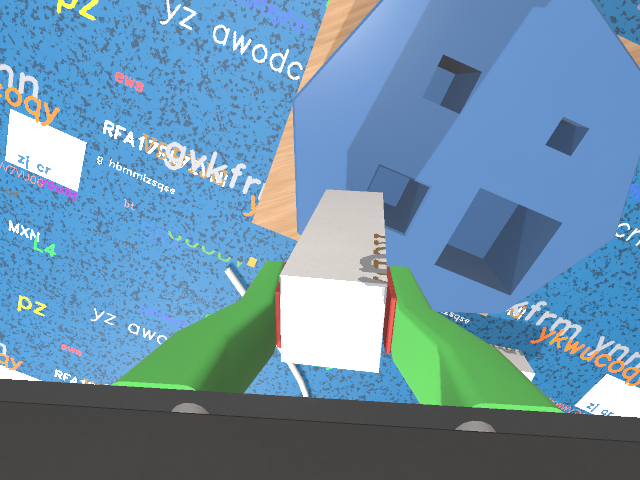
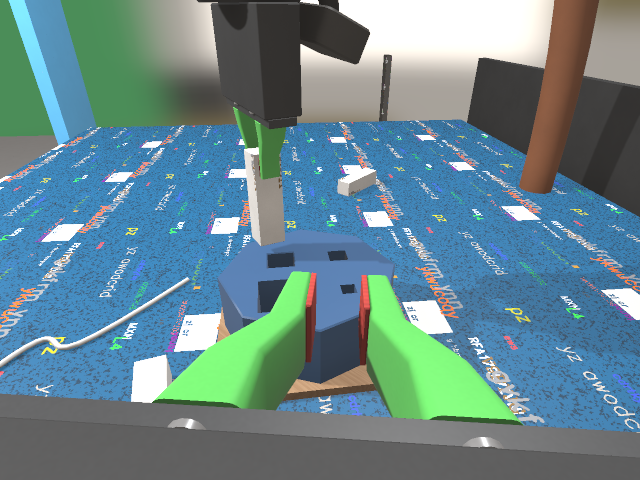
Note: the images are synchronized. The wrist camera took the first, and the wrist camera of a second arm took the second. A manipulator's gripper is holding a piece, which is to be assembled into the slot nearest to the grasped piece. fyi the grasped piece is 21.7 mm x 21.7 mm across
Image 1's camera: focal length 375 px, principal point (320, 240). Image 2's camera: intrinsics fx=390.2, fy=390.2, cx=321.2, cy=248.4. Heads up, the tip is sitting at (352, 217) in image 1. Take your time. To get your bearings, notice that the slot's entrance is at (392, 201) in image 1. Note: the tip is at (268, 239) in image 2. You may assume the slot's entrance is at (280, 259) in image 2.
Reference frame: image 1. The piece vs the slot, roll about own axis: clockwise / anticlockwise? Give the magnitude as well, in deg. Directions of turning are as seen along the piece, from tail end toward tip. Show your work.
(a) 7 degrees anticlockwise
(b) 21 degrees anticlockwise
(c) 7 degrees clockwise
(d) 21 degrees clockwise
Across its tip, its midline runs from (326, 215) to (379, 219)
Matched to the slot, that would run from (328, 207) to (376, 227)
So it's rolled about 21° anticlockwise
Final answer: b

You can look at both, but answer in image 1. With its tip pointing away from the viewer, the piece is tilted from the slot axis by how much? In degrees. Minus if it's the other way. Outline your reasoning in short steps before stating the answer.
Tip at (352, 217)
50 mm back along its center line: (341, 272)
If it were straight, that would be at (352, 277)
The difference has a component of 6.4 px toward the viewer
At about 3.27 px/mm, that's 6.4 / 3.27 = 2.0 mm
Its tail end leans asin(2.0 / 50) = 2° that way, so its tip points away from the viewer
Final answer: 2

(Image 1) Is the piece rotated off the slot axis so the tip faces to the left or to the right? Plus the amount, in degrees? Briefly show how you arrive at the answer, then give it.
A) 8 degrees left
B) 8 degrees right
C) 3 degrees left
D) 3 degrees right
Tip at (352, 217)
50 mm back along its center line: (341, 272)
If it were straight, that would be at (352, 277)
The difference has a component of 10.2 px to the left
At about 3.65 px/mm, that's 10.2 / 3.65 = 2.8 mm
Its tail end leans asin(2.8 / 50) = 3° that way, so its tip points to the right
Final answer: D
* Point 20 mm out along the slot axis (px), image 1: (398, 217)
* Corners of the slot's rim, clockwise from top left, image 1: (380, 166), (430, 187), (404, 234), (357, 214)
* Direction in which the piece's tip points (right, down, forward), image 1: [0.14, -0.36, 0.92]
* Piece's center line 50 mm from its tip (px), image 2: (264, 182)
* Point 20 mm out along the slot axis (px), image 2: (279, 238)
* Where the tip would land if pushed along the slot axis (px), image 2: (269, 251)
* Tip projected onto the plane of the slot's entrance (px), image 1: (352, 207)
